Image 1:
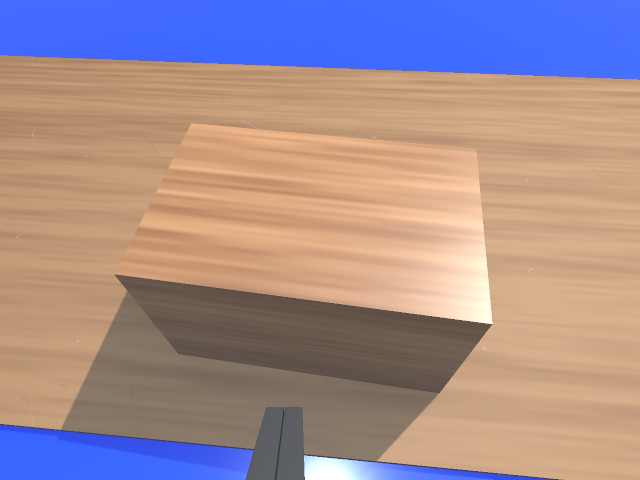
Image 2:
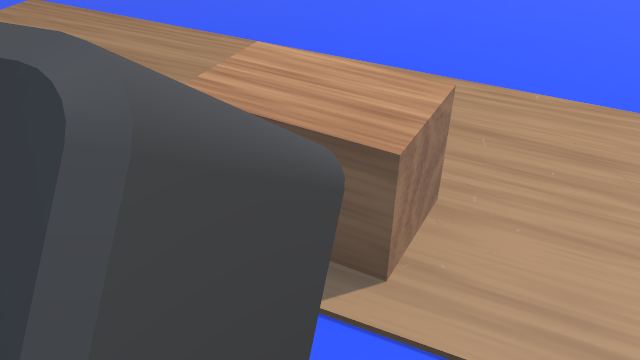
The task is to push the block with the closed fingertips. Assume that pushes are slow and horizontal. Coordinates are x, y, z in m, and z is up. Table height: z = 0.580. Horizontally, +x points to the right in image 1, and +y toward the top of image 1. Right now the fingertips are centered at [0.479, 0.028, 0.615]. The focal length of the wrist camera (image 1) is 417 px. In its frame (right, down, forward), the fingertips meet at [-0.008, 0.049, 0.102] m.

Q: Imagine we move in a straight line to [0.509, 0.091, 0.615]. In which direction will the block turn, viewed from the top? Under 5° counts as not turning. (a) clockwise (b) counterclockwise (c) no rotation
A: b

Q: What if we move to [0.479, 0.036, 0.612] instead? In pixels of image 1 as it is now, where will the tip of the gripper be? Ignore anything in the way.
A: [288, 406]

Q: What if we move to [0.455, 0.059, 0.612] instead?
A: [212, 323]
